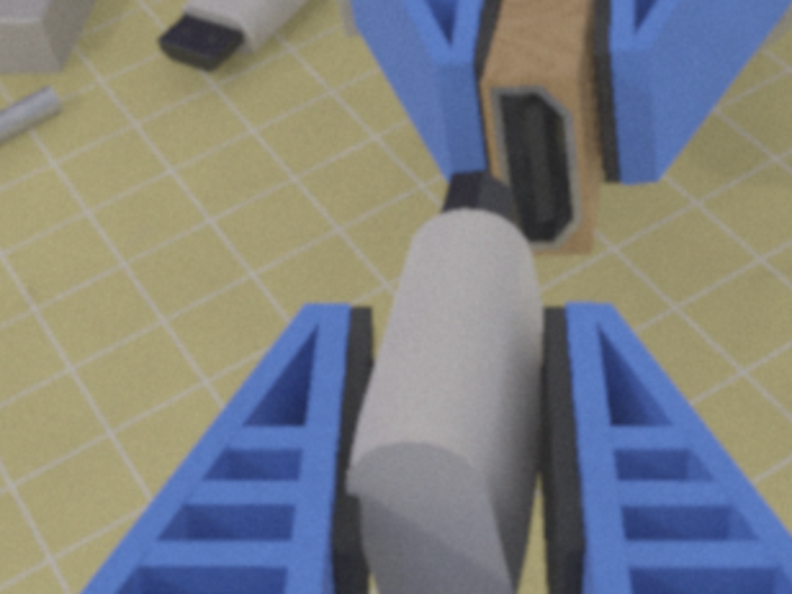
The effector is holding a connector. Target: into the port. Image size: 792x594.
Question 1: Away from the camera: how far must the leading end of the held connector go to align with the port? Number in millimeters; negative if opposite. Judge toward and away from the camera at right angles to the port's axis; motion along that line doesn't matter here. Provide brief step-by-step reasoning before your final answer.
Tip at (497,243), port at (538,169)
Gap along the axis ≈ 11.5 mm
Pushed straight in, it lands at (512,171)
Its miss has a component of 6.2 px away from the camera
Scale that way ≈ 10.09 px/mm
Offset = 6.2 / 10.09 = 0.6 mm
Answer: -0.6
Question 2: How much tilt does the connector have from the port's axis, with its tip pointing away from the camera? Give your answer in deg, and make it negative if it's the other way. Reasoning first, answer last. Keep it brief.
If it were straight, the connector would be seen about 34° from end-on
It's seen about 33° from end-on
Its rear end leans 34 - 33 = 1° toward the camera, so its tip points away from the camera
Answer: 1
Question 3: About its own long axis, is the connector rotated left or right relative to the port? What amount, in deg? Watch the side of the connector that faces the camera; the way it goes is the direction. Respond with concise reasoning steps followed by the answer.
Across its tip, its midline runs from (469,246) to (524,240)
Matched to the port, that would run from (469,244) to (525,243)
So it's rolled about 5° left
Answer: Left, 5°
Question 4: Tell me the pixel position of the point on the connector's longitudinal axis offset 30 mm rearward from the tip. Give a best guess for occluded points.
(444,489)
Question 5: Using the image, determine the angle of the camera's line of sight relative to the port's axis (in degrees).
31°
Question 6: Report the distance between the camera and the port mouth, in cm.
14.2 cm
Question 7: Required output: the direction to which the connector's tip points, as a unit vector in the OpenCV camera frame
[0.14, -0.54, 0.83]
